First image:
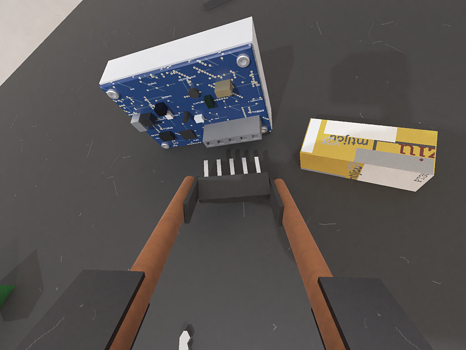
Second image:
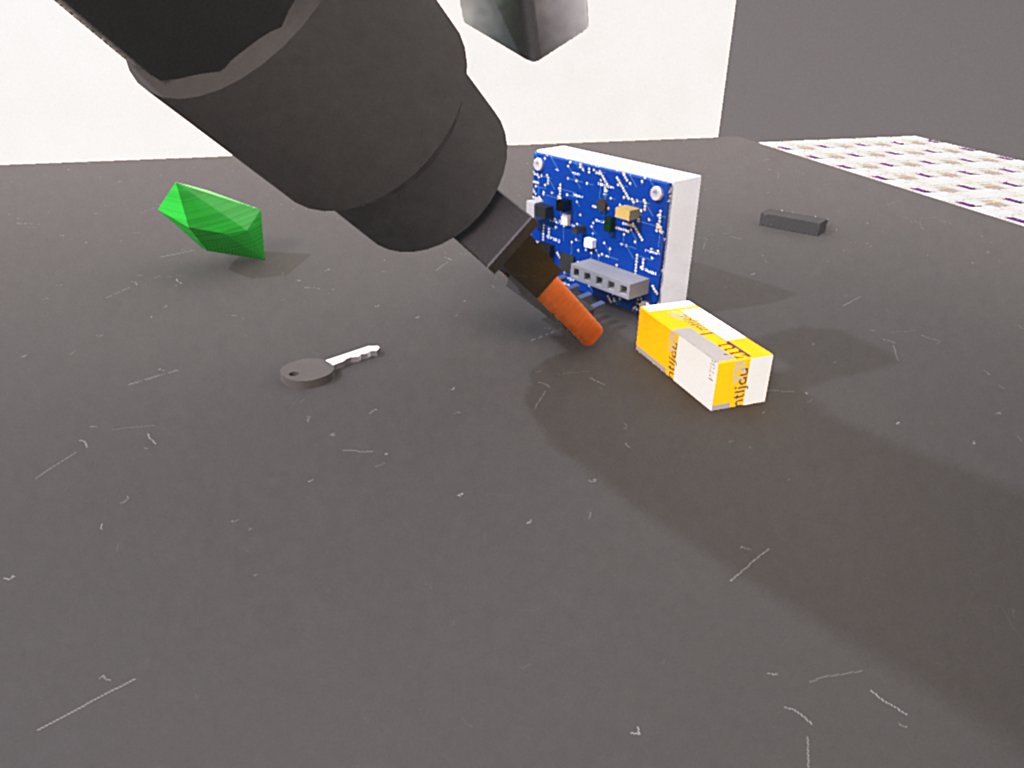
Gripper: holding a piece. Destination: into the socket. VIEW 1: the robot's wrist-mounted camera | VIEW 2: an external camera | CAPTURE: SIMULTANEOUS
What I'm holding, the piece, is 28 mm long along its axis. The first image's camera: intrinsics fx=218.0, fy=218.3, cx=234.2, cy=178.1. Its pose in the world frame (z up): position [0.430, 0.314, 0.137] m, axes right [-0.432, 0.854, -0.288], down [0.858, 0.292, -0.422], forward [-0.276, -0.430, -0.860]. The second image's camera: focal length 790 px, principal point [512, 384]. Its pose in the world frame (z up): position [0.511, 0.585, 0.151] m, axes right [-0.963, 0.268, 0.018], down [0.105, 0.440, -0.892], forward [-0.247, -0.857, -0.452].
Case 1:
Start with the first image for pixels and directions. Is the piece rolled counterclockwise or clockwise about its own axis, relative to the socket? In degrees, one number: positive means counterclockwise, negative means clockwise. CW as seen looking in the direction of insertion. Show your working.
Across its leading end, its midline runs from [204, 161] to [257, 157]
Matched to the socket, that would run from [206, 165] to [257, 153]
So it's rolled about 18° clockwise
Answer: -18
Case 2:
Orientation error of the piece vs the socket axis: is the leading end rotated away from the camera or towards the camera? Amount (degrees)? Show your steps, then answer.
Leading end at [231, 159]
20 mm back along its center line: [234, 188]
If it were straight, that would be at [230, 188]
The difference has a component of 0.4 px towards the camera
At about 0.66 px/mm, that's 0.4 / 0.66 = 0.6 mm
Its rear end leans asin(0.6 / 20) = 2° that way, so its leading end points away from the camera
Answer: Away, 2°
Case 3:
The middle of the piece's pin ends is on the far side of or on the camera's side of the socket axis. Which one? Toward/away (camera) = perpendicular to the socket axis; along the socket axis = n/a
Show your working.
The first image: leading end at [231, 159], socket at [231, 140]
The second image: leading end at [577, 286], socket at [598, 281]
Let g be the gap along the axis, d the offset away from the first image's camera, and s the offset to the right in the first image
s ≈ 0.1 mm
In the first image it looks 12.0 mm out along the axis: 0.81 g + 0.58 d = 12.0
In the second image it looks -0.7 mm across the axis (down is positive): 0.69 d + 0.72 s = -0.7
Solving: g = 15.6 mm, d = -1.1 mm
Answer: Camera's side
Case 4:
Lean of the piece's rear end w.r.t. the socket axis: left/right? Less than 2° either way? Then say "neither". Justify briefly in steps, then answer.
Leading end at [231, 159]
20 mm back along its center line: [234, 188]
If it were straight, that would be at [230, 188]
The difference has a component of 3.9 px right
At about 1.68 px/mm, that's 3.9 / 1.68 = 2.3 mm
Its rear end leans asin(2.3 / 20) = 7° that way, so its leading end points left
Answer: Right
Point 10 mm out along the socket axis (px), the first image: [231, 153]
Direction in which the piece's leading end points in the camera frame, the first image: [-0.09, -0.88, 0.46]
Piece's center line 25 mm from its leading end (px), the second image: [543, 299]
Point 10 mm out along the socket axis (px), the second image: [584, 285]
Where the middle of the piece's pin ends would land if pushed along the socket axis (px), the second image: [599, 279]
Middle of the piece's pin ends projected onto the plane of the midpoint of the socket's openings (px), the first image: [231, 139]
